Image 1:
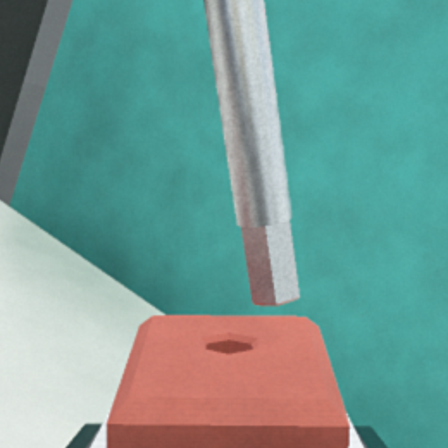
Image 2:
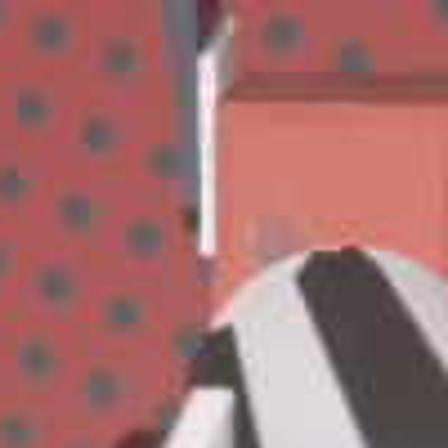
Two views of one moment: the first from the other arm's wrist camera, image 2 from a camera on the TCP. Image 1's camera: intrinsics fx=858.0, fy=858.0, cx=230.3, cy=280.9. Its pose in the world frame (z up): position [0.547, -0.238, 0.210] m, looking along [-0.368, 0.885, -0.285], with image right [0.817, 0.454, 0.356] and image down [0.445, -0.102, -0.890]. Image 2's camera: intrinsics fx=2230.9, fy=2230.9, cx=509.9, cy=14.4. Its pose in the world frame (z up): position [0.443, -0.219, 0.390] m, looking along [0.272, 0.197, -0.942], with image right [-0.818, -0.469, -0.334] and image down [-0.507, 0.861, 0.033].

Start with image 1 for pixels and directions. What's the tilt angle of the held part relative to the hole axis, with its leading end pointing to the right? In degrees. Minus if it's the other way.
9
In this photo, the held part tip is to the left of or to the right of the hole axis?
right
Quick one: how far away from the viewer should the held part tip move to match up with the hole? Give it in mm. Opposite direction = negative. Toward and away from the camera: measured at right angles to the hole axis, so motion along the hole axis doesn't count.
9
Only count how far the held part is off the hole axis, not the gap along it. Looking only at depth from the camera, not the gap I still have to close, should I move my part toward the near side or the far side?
Toward the far side.
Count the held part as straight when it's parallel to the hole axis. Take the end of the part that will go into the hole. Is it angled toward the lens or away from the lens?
Away from the lens
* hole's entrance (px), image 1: (229, 343)
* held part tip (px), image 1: (275, 298)
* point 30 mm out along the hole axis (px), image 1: (231, 119)
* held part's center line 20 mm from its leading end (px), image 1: (252, 137)
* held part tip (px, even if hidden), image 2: (277, 234)
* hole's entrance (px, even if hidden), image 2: (337, 304)
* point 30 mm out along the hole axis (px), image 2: (316, 373)
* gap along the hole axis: 9 mm
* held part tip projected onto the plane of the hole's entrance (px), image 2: (284, 218)
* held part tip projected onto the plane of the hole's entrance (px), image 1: (274, 367)
